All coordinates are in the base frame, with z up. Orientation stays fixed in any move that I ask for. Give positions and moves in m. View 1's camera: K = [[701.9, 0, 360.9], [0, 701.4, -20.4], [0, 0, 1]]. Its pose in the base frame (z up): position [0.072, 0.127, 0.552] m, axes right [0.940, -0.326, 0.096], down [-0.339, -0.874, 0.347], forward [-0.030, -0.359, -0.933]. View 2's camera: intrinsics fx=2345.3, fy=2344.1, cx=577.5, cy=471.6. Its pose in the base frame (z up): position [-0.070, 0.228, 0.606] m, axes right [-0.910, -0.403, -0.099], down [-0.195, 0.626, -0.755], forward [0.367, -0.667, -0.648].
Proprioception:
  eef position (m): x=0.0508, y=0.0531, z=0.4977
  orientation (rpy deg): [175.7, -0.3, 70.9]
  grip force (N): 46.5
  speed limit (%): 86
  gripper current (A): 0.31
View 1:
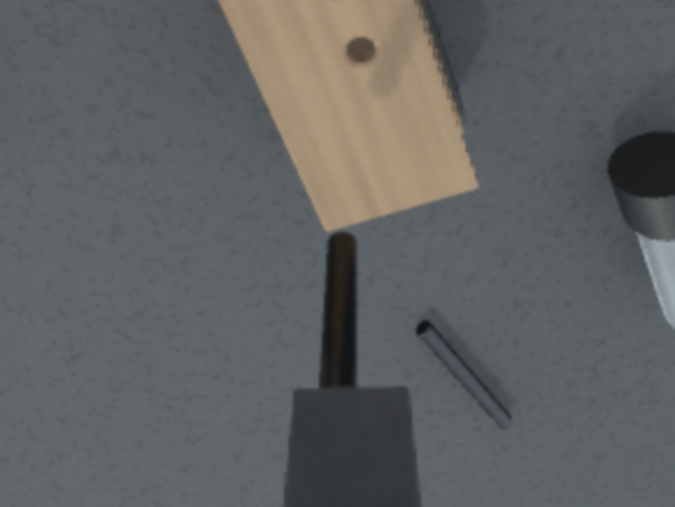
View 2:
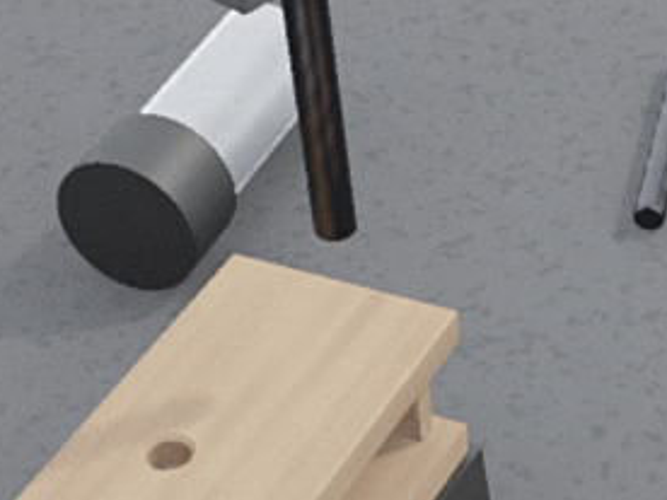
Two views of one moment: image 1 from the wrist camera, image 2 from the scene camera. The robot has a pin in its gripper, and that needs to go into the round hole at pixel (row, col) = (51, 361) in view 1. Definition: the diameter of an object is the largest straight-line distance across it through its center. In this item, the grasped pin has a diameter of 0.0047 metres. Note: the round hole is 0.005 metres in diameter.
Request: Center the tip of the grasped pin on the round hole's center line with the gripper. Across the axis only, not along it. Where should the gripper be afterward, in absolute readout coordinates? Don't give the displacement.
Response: x=0.0618, y=0.0748, z=0.4986

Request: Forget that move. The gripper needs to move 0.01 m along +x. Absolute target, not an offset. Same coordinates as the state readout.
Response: x=0.0608, y=0.0531, z=0.4977
